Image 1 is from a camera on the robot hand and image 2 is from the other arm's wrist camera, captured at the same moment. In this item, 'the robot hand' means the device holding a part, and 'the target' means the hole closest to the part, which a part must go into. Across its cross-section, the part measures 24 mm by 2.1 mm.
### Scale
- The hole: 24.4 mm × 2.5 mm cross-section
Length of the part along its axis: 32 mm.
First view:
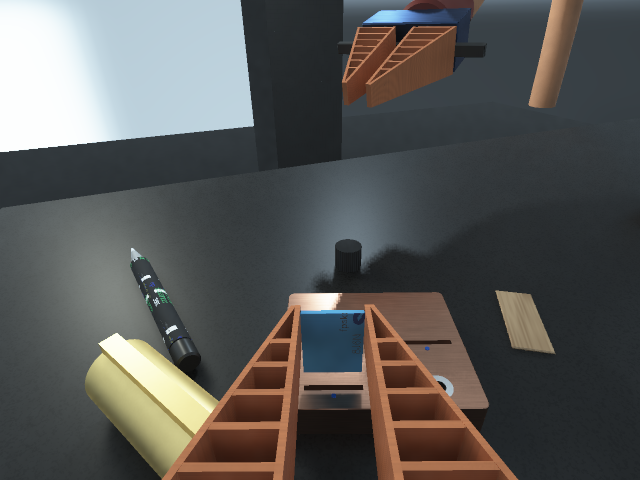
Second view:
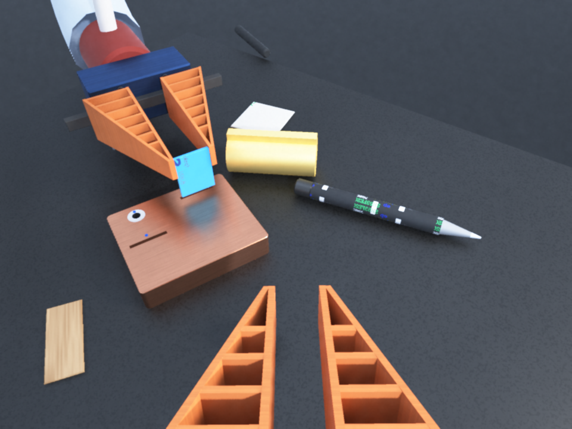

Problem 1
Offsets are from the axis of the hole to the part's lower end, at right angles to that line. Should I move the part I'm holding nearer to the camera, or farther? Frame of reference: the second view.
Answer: I should move it farther.
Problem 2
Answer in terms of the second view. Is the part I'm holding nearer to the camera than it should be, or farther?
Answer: It's nearer than it should be.
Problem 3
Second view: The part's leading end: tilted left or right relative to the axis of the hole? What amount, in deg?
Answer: 0°
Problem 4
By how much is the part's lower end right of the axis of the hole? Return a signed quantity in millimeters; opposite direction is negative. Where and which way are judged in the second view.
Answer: 1.4
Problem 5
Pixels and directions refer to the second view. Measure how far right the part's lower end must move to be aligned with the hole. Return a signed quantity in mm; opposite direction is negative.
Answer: -1.4
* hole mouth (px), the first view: [333, 387]
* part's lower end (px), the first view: [332, 370]
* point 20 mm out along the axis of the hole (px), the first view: [333, 353]
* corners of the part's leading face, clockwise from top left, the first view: [303, 368], [361, 368], [361, 372], [303, 372]
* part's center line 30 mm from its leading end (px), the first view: [332, 315]
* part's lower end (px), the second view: [198, 190]
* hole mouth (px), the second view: [196, 192]
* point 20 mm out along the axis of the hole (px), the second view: [191, 170]
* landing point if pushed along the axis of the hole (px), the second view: [199, 195]
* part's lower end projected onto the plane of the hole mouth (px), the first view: [332, 378]
